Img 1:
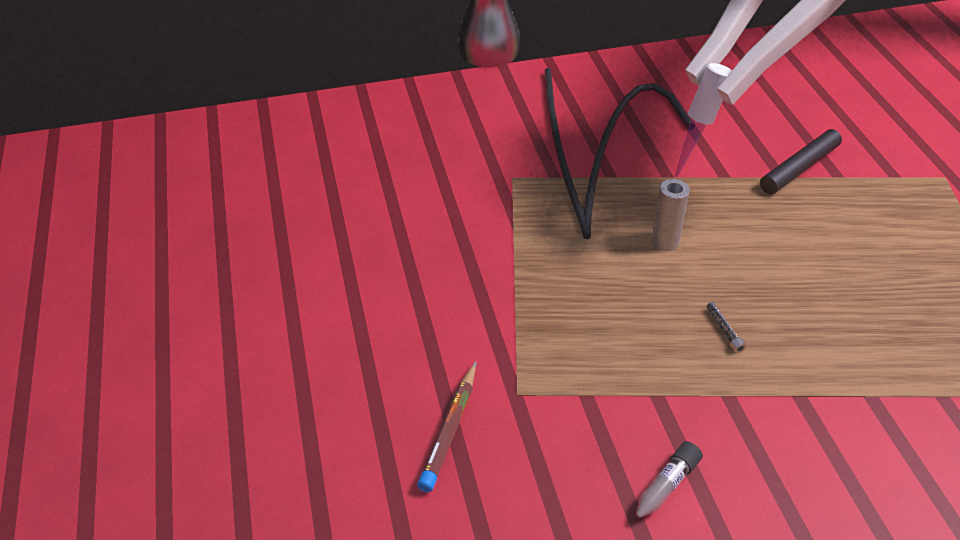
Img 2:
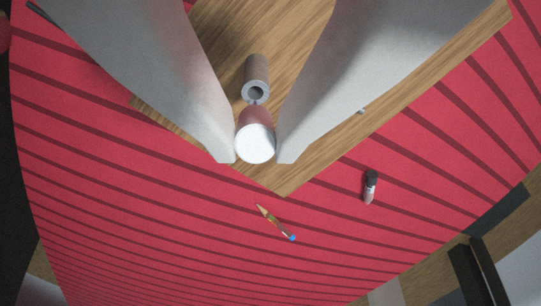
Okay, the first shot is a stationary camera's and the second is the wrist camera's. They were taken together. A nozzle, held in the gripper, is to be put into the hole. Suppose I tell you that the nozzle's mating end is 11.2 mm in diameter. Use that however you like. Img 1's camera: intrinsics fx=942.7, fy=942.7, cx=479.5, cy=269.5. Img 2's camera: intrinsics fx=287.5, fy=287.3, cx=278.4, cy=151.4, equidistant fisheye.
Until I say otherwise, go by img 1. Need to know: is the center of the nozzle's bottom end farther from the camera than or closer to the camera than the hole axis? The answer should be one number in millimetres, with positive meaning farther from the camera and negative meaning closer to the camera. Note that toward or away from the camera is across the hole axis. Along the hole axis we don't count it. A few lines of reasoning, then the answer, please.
Img 1: tip at [676, 176], hole at [674, 188]
Img 2: tip at [254, 101], hole at [255, 93]
Let g be the gap along the axis, d the offset away from img 1's camera, and s the offset to the right in img 1
s ≈ -0.6 mm
In img 1 it looks 8.2 mm out along the axis: 0.77 g + 0.64 d = 8.2
In img 2 it looks 6.1 mm out along the axis: 0.49 g - 0.7 d - 0.52 s = 6.1
Solving: g = 11.1 mm, d = -0.5 mm
So: -0.5

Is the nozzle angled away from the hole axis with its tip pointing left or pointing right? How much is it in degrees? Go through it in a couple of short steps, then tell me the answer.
Tip at [676, 176]
50 mm back along its center line: [703, 111]
If it were straight, that would be at [686, 117]
The difference has a component of 15.1 px right
At about 1.54 px/mm, that's 15.1 / 1.54 = 9.8 mm
Its back end leans asin(9.8 / 50) = 11° that way, so its tip points left
So: 11° left

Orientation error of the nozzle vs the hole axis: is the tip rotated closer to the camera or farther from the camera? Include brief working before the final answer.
If it were straight, the nozzle would be seen about 51° from end-on
It's seen about 66° from end-on
Its back end leans 66 - 51 = 15° farther from the camera, so its tip points closer to the camera
So: Closer

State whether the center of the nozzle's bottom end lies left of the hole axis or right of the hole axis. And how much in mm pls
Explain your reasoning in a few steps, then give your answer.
Tip at [676, 176], hole at [674, 188]
Gap along the axis ≈ 11.1 mm
Pushed straight in, it lands at [673, 188]
Its miss has a component of 0.9 px left
Scale that way ≈ 1.45 px/mm
Offset = 0.9 / 1.45 = 0.6 mm
So: 0.6 mm left

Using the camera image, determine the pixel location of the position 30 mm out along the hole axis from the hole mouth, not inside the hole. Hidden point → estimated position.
[681, 154]

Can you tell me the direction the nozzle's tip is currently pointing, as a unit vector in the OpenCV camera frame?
[-0.24, 0.80, 0.54]

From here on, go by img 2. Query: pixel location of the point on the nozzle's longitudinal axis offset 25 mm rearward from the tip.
[254, 111]

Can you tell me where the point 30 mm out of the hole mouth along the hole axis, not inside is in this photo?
[254, 116]

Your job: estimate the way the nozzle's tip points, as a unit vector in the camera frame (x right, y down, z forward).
[-0.08, -0.39, 0.92]

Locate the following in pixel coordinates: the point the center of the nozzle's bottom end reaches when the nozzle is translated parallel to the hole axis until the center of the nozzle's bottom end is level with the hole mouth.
[255, 93]
